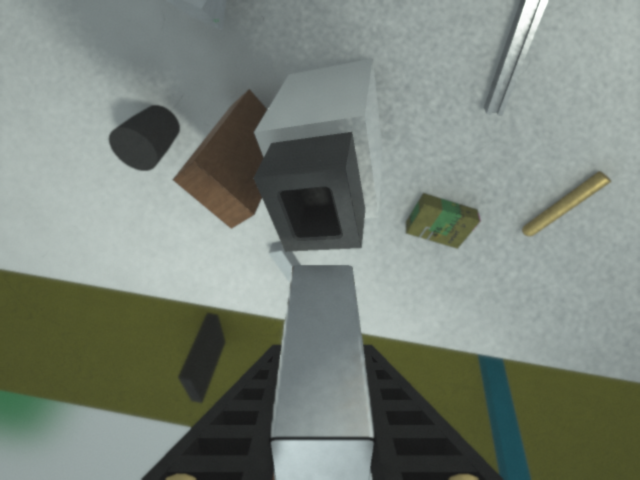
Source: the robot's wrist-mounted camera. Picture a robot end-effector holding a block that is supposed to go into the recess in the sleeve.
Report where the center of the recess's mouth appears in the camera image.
[311, 216]
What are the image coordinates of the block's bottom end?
[322, 294]
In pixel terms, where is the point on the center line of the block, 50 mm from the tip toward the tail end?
[322, 440]
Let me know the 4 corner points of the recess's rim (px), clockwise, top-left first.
[278, 193], [328, 188], [341, 237], [296, 239]
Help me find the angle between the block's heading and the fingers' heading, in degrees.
13°
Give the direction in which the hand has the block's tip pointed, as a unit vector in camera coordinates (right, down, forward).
[0.00, -0.52, 0.85]
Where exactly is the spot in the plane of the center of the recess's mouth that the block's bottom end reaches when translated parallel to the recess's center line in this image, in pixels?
[335, 221]
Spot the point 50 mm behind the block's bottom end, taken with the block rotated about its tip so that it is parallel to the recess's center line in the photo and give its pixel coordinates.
[292, 458]
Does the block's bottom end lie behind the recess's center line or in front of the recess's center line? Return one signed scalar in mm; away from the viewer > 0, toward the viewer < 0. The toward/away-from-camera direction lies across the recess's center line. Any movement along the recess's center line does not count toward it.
0.2
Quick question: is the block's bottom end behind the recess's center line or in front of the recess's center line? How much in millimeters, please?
behind, 0.2 mm
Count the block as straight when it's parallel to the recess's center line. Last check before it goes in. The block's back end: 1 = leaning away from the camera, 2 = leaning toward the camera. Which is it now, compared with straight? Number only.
2
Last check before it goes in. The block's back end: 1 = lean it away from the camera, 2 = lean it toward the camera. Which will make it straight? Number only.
1
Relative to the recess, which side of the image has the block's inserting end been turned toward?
Left
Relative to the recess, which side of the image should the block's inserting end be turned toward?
Right
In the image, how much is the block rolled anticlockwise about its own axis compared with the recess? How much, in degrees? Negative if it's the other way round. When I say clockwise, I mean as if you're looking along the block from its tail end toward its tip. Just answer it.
-12
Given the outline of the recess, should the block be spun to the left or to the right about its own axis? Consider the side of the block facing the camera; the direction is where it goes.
left
